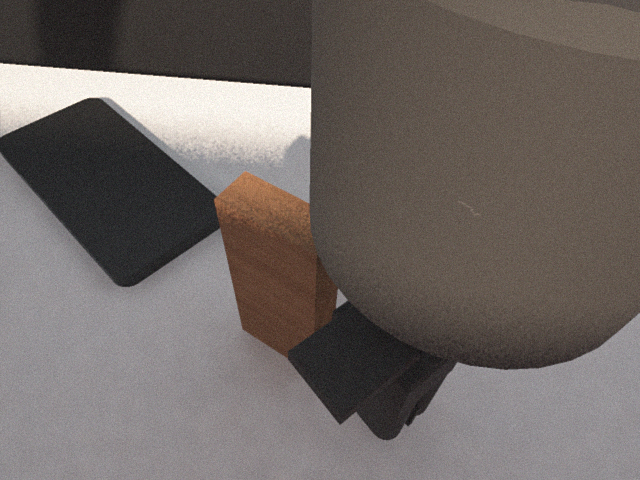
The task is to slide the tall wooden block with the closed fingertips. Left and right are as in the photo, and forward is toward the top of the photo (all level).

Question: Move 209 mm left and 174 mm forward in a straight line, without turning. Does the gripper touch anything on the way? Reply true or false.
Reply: true
